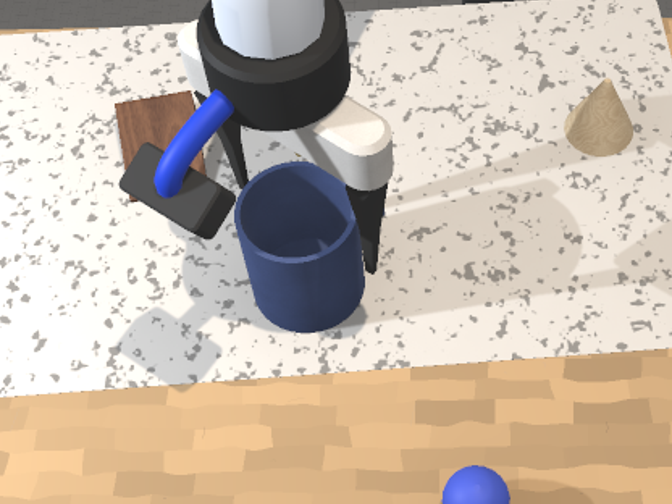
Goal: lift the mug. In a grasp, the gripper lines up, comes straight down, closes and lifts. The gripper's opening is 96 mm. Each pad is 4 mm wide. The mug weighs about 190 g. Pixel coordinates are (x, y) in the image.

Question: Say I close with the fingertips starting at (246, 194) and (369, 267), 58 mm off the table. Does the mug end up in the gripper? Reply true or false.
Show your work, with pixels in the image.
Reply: Way in: clear.
The fingers overlap it by 28 mm from their tips.
Width at the pads: 72 mm
Once gripped, the pads press on it about 10° from head-on.
Weight: about 190 g
Center of mass: (311, 248), 1 mm horizontally from the middle of where it's gripped
The pads can hold that.
Answer: true
